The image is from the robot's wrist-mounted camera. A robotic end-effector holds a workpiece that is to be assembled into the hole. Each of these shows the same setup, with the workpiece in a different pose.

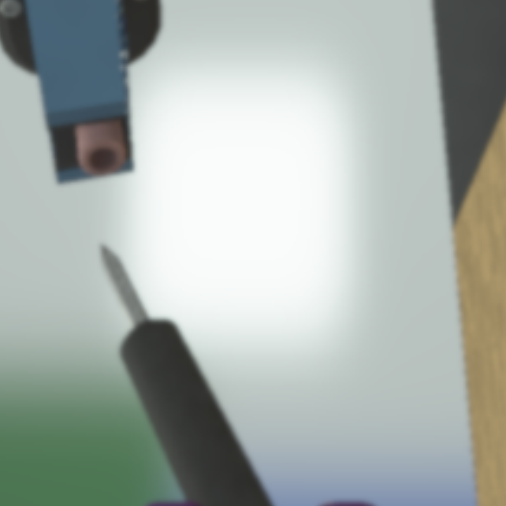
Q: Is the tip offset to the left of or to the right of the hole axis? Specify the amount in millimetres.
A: 1.8 mm left

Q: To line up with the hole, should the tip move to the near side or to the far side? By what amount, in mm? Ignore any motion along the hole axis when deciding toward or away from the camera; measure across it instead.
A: 0.1 mm to the near side
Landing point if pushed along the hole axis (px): (91, 161)

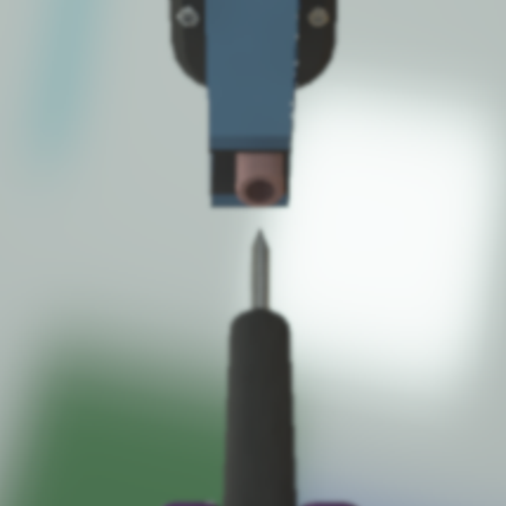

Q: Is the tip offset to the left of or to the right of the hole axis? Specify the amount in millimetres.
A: 0.0 mm

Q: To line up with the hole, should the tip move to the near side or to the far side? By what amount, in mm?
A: 0.0 mm
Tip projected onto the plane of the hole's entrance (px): (260, 191)

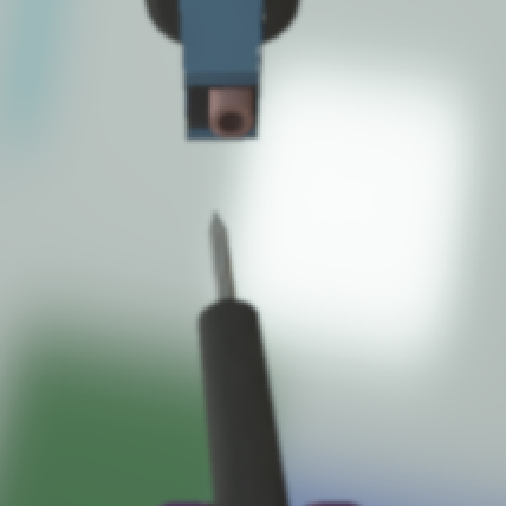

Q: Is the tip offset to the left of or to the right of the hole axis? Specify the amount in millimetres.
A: 2.7 mm left

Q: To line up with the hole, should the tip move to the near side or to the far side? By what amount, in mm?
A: 3.6 mm to the far side
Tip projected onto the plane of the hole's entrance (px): (215, 106)
